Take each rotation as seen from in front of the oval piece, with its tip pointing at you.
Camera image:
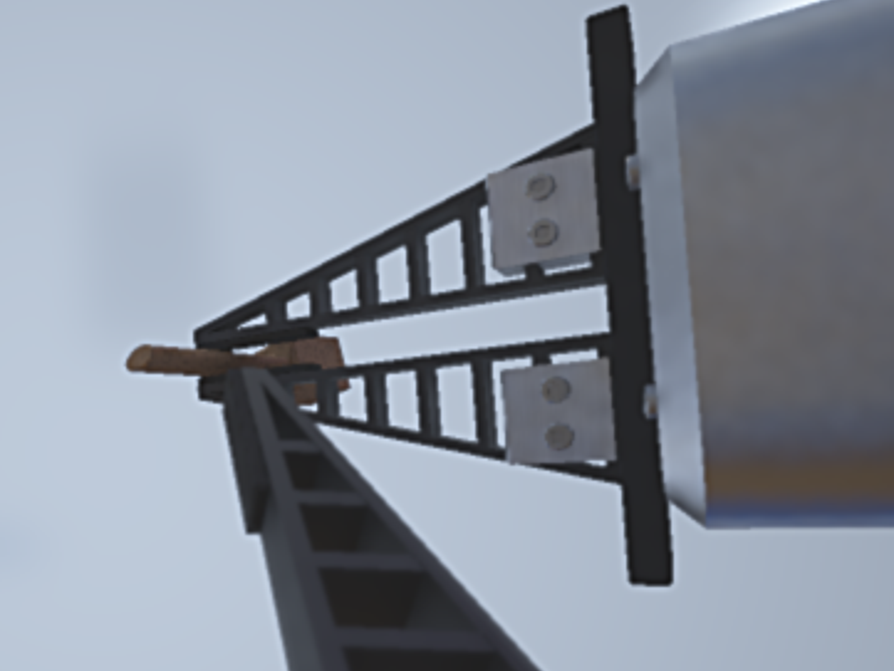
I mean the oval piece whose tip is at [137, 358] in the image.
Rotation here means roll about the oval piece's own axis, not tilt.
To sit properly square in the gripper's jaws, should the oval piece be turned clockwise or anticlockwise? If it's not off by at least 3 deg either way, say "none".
Clockwise
